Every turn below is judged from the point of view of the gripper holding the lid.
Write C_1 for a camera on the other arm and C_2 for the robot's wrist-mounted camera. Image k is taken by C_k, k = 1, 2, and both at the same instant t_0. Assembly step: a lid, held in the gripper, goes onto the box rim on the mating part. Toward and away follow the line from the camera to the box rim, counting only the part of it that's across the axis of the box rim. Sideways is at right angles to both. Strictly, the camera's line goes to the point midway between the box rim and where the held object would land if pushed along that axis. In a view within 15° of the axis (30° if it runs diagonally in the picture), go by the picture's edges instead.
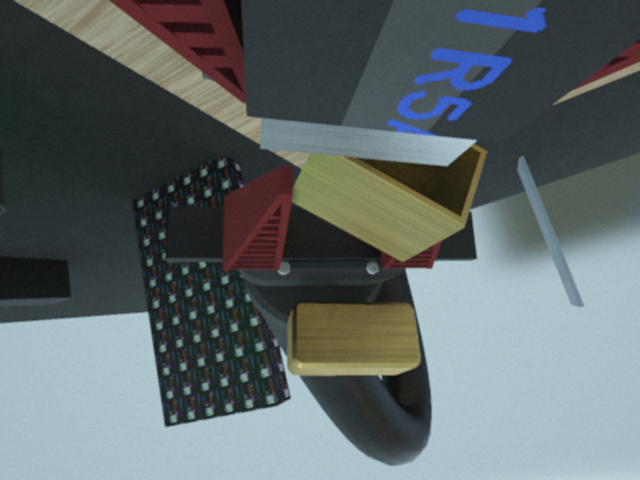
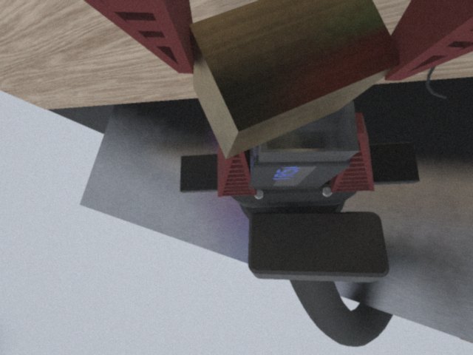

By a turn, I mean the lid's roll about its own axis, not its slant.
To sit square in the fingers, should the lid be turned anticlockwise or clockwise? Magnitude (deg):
27° clockwise

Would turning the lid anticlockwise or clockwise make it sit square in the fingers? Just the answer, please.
clockwise
